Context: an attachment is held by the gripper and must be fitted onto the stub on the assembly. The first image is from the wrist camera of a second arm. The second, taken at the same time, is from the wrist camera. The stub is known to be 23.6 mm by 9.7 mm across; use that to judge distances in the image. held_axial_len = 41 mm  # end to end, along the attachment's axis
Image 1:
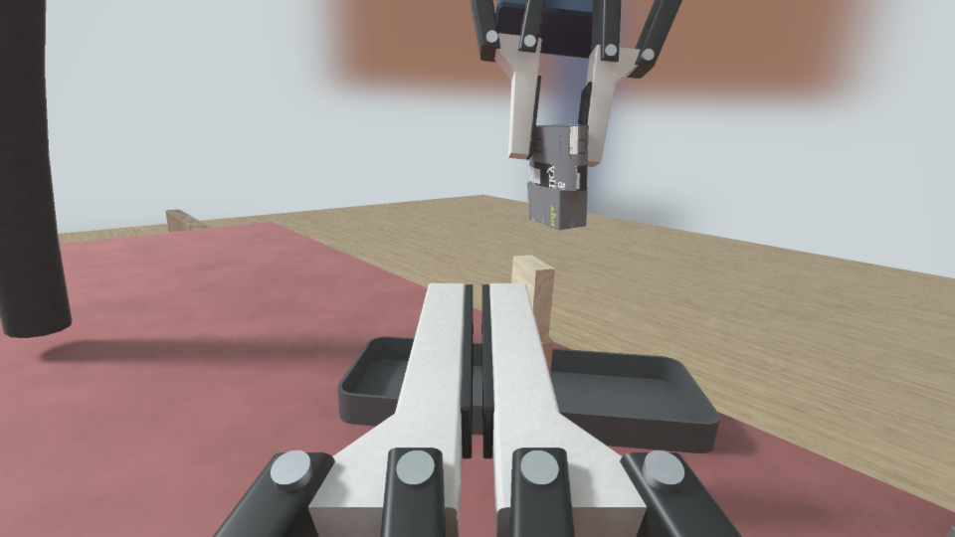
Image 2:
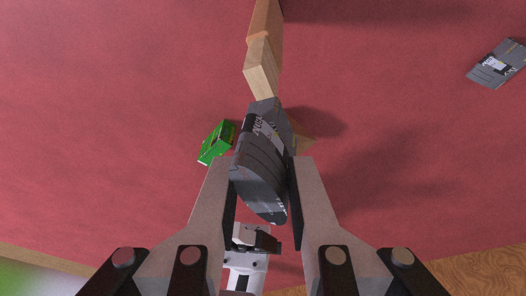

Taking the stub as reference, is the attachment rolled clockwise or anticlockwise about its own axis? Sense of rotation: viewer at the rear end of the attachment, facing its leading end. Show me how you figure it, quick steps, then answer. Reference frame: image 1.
Across its leading end, its midline runs from (542, 223) to (568, 220)
Matched to the stub, that would run from (541, 223) to (569, 220)
So it's rolled about 2° anticlockwise
So: Anticlockwise

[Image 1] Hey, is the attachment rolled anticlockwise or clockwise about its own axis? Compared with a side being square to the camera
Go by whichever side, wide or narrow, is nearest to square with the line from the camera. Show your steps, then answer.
Across its leading end, its midline runs from (542, 223) to (568, 220)
Square to the camera, that would run from (539, 222) to (571, 221)
So it's rolled about 32° anticlockwise
So: Anticlockwise

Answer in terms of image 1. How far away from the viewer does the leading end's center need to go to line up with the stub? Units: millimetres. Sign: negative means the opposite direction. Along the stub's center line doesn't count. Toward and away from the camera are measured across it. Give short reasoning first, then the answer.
Image 1: leading end at (555, 221), stub at (533, 262)
Image 2: leading end at (274, 122), stub at (260, 88)
Let g be the gap along the axis, d the offset away from image 1's camera, and s the offset to the right in image 1
s ≈ 8.4 mm
In image 1 it looks 18.5 mm out along the axis: 0.96 g + 0.27 d - 0.01 s = 18.5
In image 2 it looks 14.4 mm out along the axis: 0.54 g - 0.84 d + 0.03 s = 14.4
Solving: g = 20.4 mm, d = -3.7 mm
So: 3.7

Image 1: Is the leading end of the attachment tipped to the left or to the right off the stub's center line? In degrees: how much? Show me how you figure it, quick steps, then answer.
Leading end at (555, 221)
30 mm back along its center line: (556, 152)
If it were straight, that would be at (562, 151)
The difference has a component of 5.7 px to the left
At about 2.4 px/mm, that's 5.7 / 2.4 = 2.4 mm
Its rear end leans asin(2.4 / 30) = 5° that way, so its leading end points to the right
So: Right, 5°

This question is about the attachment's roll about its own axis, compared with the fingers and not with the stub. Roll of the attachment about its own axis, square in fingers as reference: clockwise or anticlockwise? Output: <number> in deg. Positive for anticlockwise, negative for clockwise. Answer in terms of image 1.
23

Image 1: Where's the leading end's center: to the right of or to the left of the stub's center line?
Right

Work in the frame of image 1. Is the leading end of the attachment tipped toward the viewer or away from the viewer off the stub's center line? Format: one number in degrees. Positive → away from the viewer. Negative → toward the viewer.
3

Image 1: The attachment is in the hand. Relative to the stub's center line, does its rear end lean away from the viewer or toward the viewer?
Toward
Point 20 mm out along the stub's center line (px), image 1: (536, 219)
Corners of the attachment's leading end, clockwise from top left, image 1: (526, 218), (552, 214), (587, 226), (559, 230)
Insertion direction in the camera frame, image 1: [-0.04, 0.96, 0.29]
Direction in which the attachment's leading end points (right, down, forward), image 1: [0.04, 0.95, 0.32]
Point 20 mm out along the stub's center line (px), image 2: (257, 113)
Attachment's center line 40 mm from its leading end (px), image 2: (261, 198)
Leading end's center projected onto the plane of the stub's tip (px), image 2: (275, 97)
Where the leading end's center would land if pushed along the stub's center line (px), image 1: (551, 265)

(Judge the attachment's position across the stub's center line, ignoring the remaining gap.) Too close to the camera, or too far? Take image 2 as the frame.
Too far.

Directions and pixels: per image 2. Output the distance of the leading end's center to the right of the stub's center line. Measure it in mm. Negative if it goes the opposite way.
8.1

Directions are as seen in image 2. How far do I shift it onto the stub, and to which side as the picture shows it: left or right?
8.1 mm to the left
